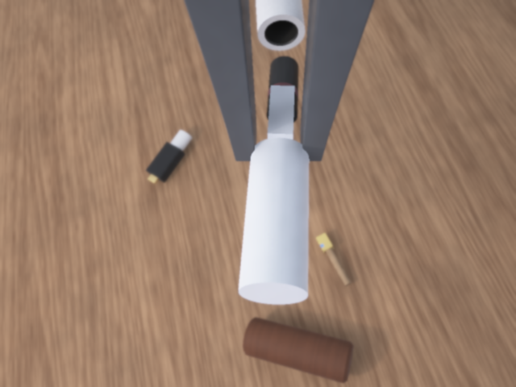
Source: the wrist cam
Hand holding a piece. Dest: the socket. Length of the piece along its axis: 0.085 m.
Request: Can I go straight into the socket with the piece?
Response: No. Swing the piece's tail end 5° right and 7° to the far side, pivoting on its tip. Shift the piece 1.6 mm to the far side. Then slide it straight in.

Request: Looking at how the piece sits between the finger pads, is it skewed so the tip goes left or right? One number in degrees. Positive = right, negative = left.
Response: 2
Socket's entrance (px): [281, 33]
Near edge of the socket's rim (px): [280, 21]
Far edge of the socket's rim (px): [282, 44]
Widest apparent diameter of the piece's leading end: 27 px
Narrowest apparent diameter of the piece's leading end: 21 px
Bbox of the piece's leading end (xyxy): [270, 55, 298, 76]
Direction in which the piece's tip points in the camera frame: [0.06, -0.86, 0.51]
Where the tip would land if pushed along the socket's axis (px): [281, 30]
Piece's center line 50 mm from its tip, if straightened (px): [294, 191]
